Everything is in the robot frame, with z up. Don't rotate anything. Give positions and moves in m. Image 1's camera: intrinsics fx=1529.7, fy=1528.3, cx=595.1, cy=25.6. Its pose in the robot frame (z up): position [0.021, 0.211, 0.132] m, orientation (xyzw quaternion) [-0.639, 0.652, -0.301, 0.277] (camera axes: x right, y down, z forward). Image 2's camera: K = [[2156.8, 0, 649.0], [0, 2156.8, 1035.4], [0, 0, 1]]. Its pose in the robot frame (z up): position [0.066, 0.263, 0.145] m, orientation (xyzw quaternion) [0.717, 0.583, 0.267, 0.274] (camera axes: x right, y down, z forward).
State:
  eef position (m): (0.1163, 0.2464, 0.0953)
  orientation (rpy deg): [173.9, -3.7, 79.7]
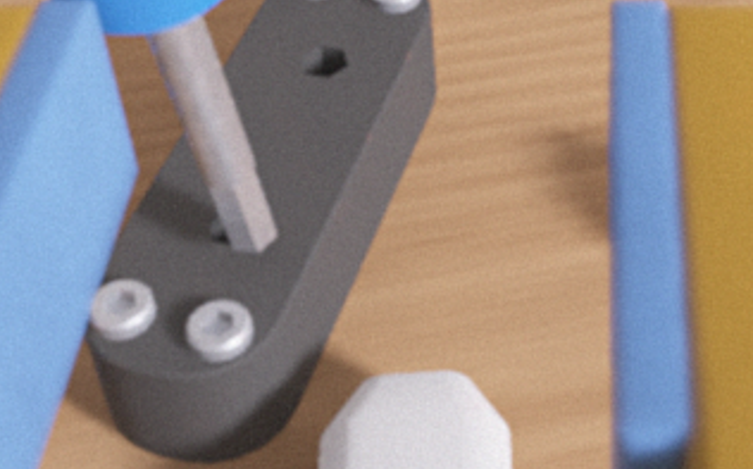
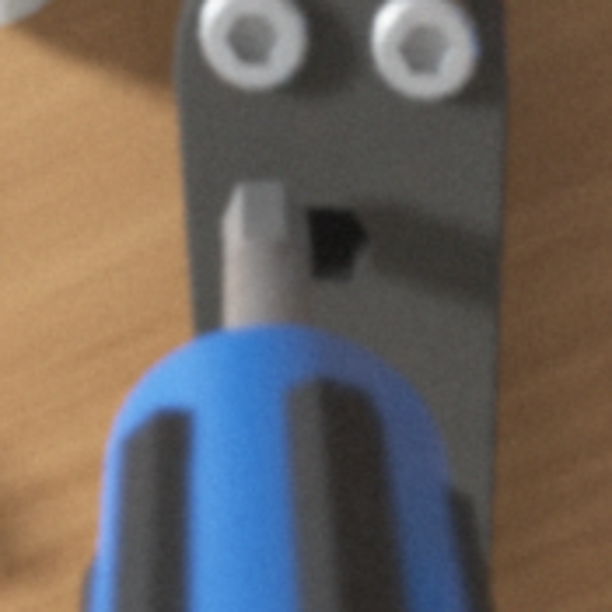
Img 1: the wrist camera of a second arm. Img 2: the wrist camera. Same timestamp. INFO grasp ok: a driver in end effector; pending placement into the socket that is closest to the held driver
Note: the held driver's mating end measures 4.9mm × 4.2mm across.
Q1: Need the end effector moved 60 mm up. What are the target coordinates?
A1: (0.1163, 0.2464, 0.1553)
